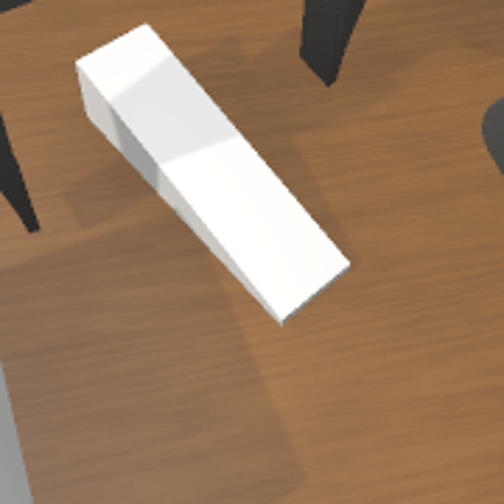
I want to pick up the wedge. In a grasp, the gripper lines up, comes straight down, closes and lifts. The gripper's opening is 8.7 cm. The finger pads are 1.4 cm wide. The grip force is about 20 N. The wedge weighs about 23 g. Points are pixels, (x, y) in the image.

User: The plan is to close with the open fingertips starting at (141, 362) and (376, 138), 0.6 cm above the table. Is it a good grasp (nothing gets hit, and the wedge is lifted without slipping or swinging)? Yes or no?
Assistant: Yes
